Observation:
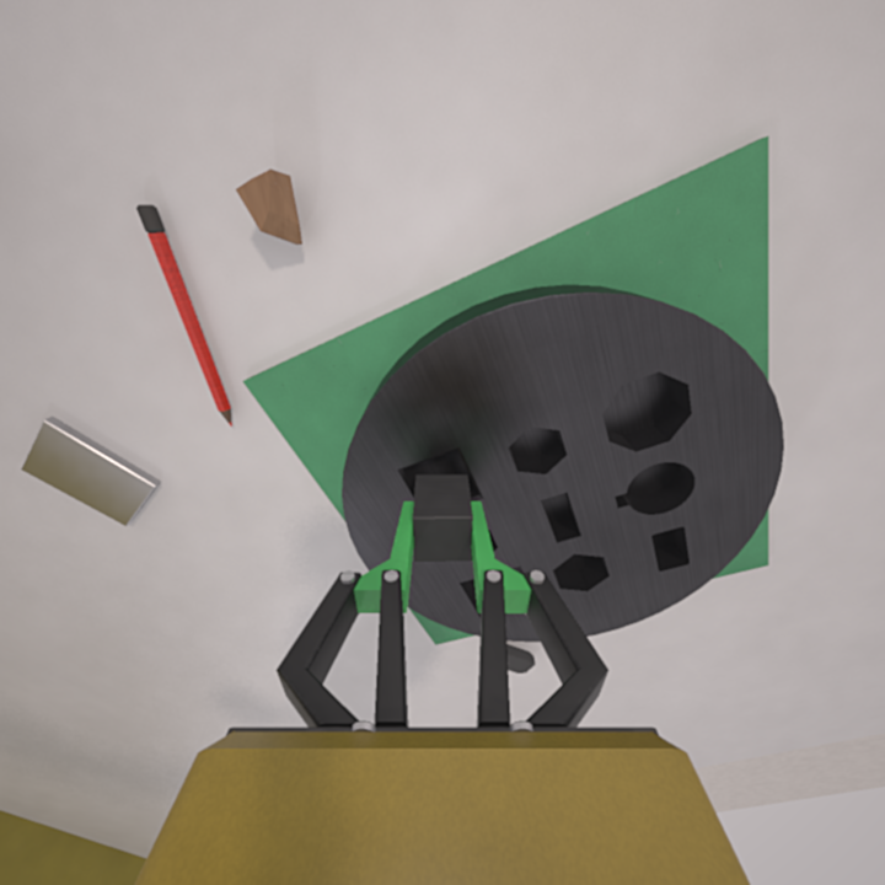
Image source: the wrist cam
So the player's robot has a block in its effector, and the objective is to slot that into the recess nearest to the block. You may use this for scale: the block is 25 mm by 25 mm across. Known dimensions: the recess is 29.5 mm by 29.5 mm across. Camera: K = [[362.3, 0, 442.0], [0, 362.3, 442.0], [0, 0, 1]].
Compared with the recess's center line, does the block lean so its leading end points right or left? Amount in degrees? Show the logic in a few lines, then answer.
Leading end at (441, 495)
30 mm back along its center line: (442, 535)
If it were straight, that would be at (440, 537)
The difference has a component of 2.3 px right
At about 2.31 px/mm, that's 2.3 / 2.31 = 1.0 mm
Its rear end leans asin(1.0 / 30) = 2° that way, so its leading end points left
Answer: 2 deg left
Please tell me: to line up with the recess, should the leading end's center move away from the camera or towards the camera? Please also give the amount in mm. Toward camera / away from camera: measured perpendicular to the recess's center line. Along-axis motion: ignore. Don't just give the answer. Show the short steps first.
Leading end at (441, 495), recess at (441, 484)
Gap along the axis ≈ 1.0 mm
Pushed straight in, it lands at (441, 494)
Its miss has a component of 9.5 px away from the camera
Scale that way ≈ 1.6 px/mm
Offset = 9.5 / 1.6 = 5.9 mm
Answer: 5.9 mm towards
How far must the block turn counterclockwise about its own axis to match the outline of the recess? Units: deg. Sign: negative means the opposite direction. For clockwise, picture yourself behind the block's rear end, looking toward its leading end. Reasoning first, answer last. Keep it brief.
Across its leading end, its midline runs from (418, 495) to (465, 495)
Matched to the recess, that would run from (420, 502) to (463, 487)
So it's rolled about 23° clockwise
Answer: 23
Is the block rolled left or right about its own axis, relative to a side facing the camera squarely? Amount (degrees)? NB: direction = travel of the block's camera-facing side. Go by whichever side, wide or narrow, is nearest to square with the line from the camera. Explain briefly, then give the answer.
Across its leading end, its midline runs from (418, 495) to (465, 495)
Square to the camera, that would run from (418, 495) to (465, 494)
So it's rolled about 1° right
Answer: 1 deg right
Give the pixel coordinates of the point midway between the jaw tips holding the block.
(442, 512)
